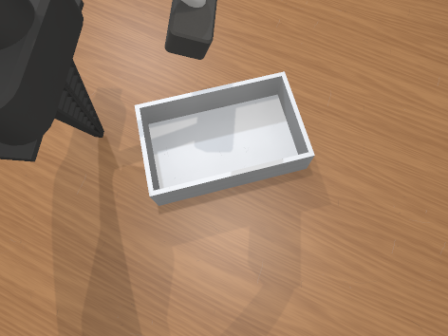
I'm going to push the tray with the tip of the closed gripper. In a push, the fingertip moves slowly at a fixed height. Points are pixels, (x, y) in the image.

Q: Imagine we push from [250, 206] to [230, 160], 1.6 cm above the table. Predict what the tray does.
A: It slides along with almost no turn.
